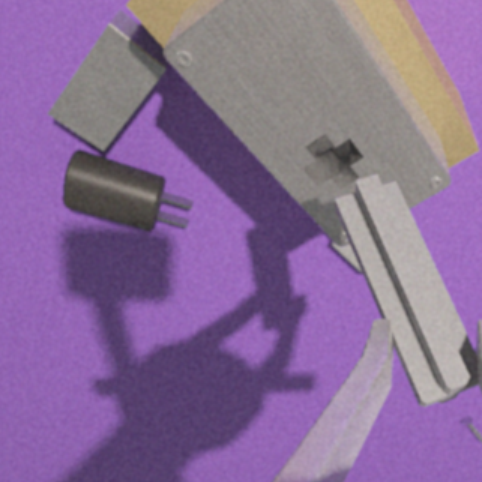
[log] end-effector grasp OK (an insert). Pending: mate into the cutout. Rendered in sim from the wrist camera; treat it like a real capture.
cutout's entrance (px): [333, 162]
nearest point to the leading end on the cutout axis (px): [333, 240]
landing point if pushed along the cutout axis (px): [358, 119]
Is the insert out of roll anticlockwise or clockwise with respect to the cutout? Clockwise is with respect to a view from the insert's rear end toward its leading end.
clockwise
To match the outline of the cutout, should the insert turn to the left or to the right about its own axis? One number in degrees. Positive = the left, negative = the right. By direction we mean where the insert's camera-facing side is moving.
31
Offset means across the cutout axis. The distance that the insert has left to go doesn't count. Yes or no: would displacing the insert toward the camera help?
No
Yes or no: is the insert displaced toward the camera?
Yes
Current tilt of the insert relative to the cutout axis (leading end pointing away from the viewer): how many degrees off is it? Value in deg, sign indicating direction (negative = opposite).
-26
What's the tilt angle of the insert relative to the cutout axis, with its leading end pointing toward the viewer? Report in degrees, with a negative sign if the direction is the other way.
26
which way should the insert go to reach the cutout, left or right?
left
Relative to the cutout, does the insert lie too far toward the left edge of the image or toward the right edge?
It lies too far toward the right edge.
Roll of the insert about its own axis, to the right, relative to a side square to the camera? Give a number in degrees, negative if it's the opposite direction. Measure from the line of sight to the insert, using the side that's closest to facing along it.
14
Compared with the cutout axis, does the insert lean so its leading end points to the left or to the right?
left
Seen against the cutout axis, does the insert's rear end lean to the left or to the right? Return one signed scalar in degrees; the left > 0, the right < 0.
-19
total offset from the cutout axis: 20 mm
